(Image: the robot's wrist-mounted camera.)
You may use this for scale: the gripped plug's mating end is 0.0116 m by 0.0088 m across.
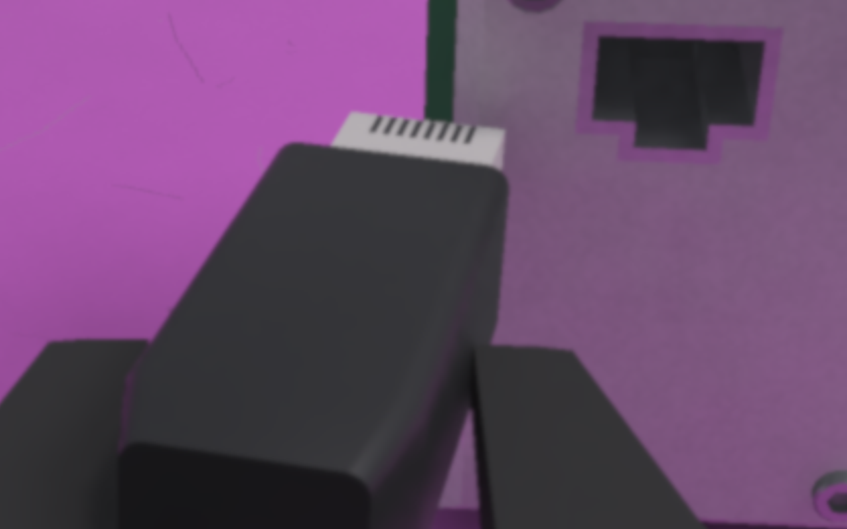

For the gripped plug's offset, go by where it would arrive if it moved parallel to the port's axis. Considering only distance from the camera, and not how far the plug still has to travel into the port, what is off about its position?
It is too far from the camera

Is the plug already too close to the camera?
No

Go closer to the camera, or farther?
Closer.

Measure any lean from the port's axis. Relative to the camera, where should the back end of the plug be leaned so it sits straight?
Away from the camera

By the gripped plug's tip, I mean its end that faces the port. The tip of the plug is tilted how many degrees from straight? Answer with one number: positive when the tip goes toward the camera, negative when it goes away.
-9.1°

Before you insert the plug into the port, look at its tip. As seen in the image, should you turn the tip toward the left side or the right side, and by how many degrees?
The left side, 7.0 degrees

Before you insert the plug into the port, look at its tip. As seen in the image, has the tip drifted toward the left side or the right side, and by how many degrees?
The right side, 7.0 degrees

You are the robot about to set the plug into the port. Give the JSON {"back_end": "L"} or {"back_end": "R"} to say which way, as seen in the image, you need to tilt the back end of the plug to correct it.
{"back_end": "R"}

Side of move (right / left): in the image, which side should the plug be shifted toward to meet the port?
Right

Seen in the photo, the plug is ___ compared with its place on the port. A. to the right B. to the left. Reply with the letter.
B

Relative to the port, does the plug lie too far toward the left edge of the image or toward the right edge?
It lies too far toward the left edge.
